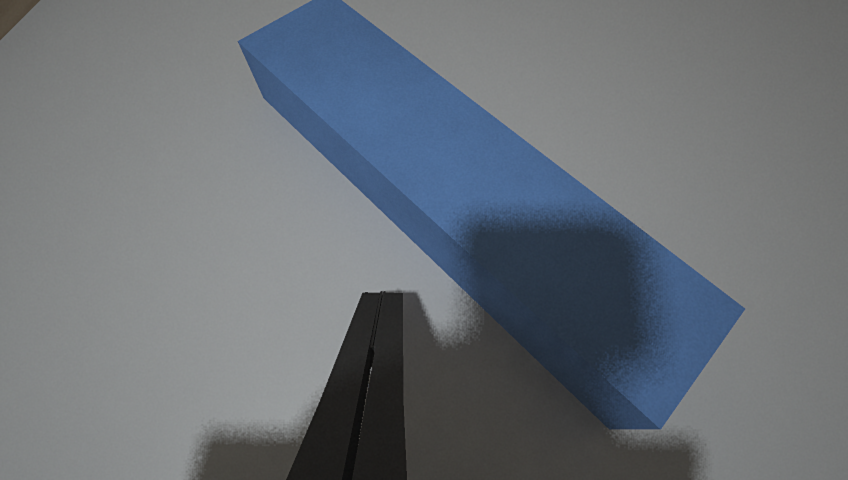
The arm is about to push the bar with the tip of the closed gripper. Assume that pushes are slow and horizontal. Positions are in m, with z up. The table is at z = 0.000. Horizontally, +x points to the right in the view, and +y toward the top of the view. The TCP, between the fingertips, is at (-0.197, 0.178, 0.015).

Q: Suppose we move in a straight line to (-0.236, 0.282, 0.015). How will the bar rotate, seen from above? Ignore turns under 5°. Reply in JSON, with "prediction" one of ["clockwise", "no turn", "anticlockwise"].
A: {"prediction": "clockwise"}
